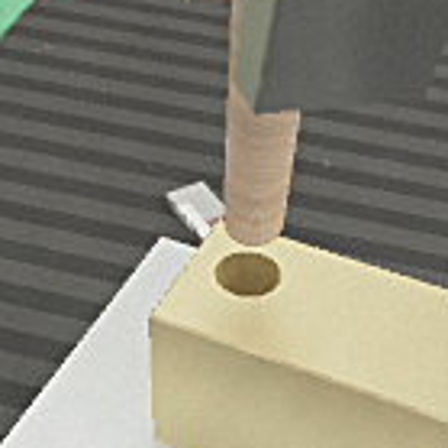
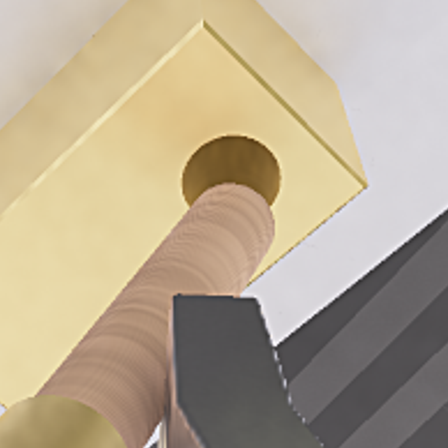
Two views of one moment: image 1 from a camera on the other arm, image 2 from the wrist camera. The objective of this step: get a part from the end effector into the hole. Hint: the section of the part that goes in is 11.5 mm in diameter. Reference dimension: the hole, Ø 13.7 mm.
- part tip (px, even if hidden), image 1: (252, 224)
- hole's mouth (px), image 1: (248, 273)
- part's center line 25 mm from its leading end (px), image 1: (261, 139)
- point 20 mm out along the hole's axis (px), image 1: (254, 192)
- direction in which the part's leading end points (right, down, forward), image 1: [-0.02, 0.38, 0.93]
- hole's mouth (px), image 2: (231, 181)
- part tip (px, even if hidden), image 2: (233, 223)
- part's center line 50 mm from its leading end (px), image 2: (122, 377)
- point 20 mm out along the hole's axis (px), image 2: (239, 248)
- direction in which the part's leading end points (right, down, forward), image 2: [0.35, -0.45, 0.82]
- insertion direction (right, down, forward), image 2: [0.06, -0.57, 0.82]
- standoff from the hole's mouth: 13 mm
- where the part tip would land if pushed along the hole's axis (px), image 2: (228, 182)
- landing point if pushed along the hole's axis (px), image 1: (248, 274)
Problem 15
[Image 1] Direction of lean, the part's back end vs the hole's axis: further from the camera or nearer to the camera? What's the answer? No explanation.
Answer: nearer
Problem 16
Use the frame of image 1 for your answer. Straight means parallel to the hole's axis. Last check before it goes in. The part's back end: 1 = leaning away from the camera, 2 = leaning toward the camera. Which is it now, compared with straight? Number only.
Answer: 2
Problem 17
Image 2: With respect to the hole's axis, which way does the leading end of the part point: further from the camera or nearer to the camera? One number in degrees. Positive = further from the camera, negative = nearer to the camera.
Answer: 9.8
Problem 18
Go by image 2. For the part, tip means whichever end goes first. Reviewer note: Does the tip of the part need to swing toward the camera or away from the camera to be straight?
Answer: The tip needs to swing 9.8° toward the camera.
